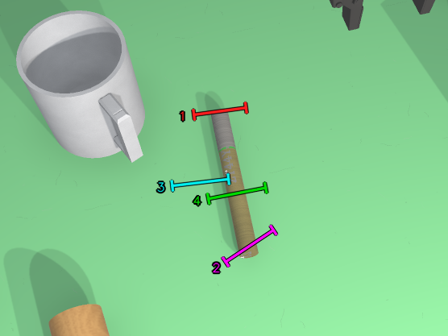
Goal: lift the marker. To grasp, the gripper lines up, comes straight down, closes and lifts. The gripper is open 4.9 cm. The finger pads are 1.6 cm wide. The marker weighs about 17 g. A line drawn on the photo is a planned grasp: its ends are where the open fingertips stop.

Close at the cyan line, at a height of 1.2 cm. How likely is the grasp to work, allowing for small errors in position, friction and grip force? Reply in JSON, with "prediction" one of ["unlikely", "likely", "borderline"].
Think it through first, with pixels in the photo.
Open fingertips: (172, 185) and (228, 179)
Way in: a finger hits the marker at (234, 184).
Answer: {"prediction": "unlikely"}
